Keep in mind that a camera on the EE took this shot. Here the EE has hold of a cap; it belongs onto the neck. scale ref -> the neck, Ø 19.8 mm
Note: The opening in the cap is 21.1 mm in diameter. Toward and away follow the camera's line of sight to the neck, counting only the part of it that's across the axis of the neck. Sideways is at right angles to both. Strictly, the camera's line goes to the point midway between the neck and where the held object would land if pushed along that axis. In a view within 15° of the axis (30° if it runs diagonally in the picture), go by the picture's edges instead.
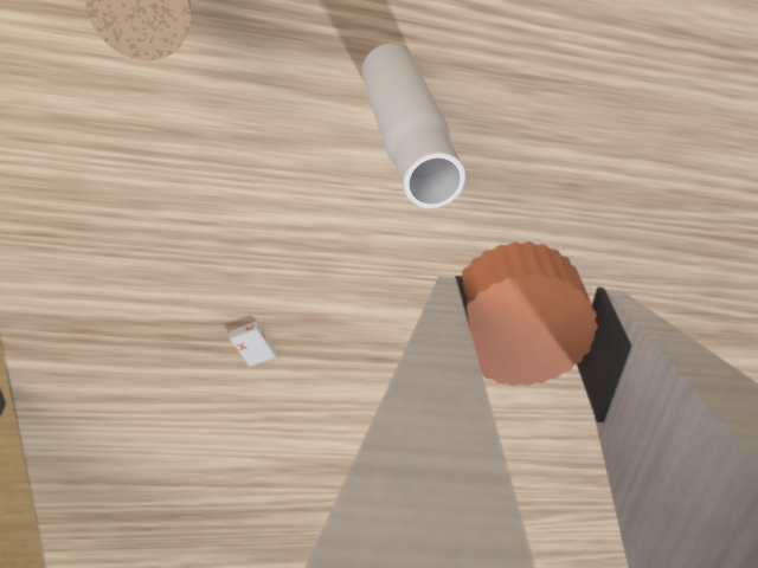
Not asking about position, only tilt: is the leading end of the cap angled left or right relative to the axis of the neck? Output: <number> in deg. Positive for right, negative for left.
6
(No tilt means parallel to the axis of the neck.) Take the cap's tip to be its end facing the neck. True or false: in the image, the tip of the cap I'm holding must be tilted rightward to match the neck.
False
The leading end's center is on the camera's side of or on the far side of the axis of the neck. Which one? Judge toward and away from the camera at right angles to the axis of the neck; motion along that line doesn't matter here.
camera's side
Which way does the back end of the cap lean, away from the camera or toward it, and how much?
Toward the camera, 9 degrees.
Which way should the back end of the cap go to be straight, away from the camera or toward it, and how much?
Away from the camera, 9 degrees.
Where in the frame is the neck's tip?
[434, 181]
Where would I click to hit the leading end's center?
[516, 297]
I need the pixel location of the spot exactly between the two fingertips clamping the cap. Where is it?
[520, 318]
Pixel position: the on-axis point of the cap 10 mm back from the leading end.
[524, 328]
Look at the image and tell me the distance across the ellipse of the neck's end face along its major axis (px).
64
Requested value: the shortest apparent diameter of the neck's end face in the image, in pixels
54
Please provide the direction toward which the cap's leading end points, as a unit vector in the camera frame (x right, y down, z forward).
[0.03, -0.54, 0.84]
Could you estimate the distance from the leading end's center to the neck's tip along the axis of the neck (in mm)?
81.0
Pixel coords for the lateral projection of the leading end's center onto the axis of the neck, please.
[512, 367]
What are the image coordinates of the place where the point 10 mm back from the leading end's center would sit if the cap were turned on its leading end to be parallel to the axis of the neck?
[533, 332]
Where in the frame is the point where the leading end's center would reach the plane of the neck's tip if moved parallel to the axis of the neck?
[432, 123]
